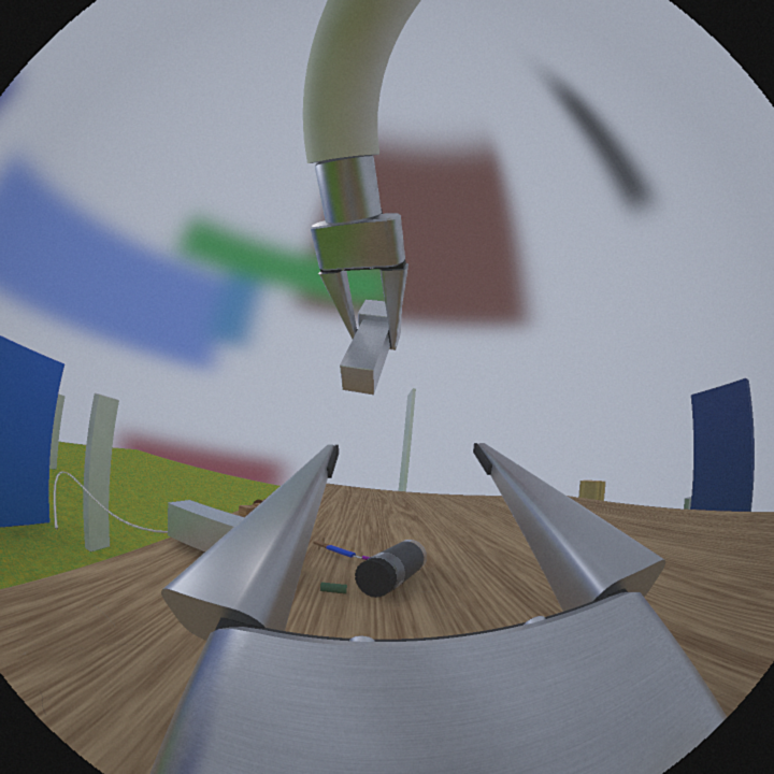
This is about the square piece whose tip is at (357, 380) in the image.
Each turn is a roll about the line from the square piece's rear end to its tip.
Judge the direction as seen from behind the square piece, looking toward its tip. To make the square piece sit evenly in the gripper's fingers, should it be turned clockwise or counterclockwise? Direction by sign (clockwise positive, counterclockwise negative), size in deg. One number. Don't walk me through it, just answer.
8

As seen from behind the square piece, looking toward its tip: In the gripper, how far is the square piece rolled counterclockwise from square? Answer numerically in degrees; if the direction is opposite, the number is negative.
8
